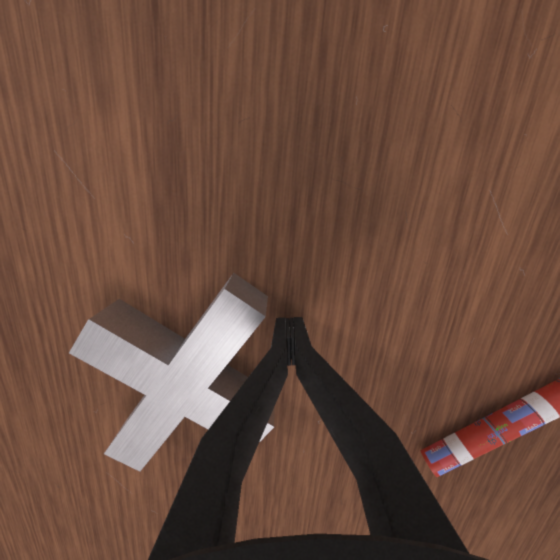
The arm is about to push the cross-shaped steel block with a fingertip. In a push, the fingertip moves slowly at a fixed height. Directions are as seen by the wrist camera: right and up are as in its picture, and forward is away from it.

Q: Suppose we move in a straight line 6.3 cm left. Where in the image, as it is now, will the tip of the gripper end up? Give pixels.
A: [177, 329]

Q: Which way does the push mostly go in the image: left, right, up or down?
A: left

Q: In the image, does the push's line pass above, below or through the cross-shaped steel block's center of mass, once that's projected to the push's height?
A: Above it

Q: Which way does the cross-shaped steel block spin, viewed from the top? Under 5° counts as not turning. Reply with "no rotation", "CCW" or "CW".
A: CCW

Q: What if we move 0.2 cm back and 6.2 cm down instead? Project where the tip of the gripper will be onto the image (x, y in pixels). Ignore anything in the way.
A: [289, 442]

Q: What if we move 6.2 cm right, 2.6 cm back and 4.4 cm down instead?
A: [424, 435]

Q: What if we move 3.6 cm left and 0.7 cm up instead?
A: [225, 318]

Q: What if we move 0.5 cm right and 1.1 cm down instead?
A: [299, 349]
